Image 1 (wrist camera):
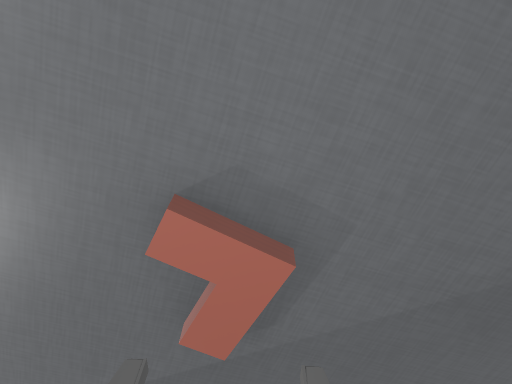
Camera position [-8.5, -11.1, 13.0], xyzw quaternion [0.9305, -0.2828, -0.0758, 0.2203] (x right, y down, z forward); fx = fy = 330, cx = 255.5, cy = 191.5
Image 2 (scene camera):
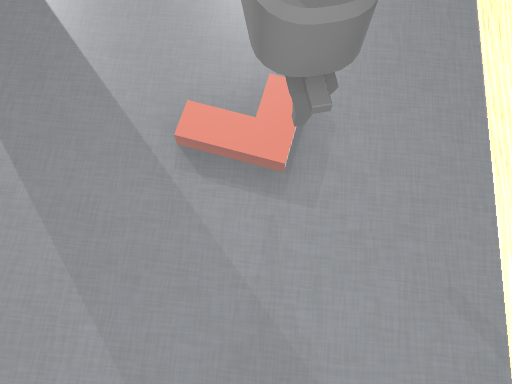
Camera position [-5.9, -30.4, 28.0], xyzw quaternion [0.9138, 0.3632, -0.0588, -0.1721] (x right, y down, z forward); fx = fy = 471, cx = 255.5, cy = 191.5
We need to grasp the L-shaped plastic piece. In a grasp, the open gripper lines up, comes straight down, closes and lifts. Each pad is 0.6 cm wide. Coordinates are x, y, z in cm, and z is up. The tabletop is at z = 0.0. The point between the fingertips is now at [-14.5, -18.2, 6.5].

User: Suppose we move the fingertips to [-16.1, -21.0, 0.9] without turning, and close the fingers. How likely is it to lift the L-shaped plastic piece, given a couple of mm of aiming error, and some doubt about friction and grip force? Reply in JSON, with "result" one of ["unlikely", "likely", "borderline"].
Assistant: {"result": "borderline"}

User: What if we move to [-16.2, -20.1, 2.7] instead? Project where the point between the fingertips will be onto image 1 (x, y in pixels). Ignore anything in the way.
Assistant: [228, 325]

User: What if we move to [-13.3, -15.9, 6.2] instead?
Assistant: [211, 294]

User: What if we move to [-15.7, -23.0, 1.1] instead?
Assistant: [273, 329]
